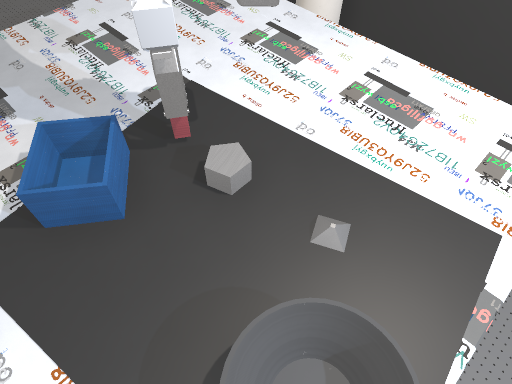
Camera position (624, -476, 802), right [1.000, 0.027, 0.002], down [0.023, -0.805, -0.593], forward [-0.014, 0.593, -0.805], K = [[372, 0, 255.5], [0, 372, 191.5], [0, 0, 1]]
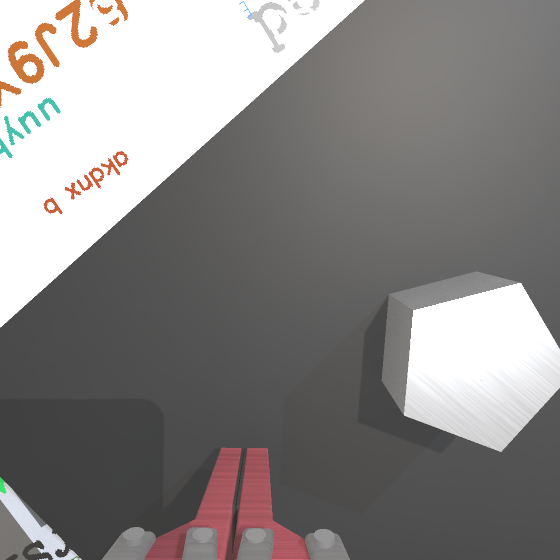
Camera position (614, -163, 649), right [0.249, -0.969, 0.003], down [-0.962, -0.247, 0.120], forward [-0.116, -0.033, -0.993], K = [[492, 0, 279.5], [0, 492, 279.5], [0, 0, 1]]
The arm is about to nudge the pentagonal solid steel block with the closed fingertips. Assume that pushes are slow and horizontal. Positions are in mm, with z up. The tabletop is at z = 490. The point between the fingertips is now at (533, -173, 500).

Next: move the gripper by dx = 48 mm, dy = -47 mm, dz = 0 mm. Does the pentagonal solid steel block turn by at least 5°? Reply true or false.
false
